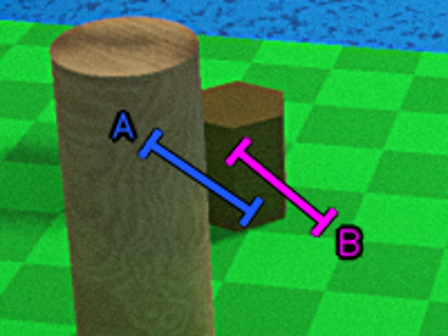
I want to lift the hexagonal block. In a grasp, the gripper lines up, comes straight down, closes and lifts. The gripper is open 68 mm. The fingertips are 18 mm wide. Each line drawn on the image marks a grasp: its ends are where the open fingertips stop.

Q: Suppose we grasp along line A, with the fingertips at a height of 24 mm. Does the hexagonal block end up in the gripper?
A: No
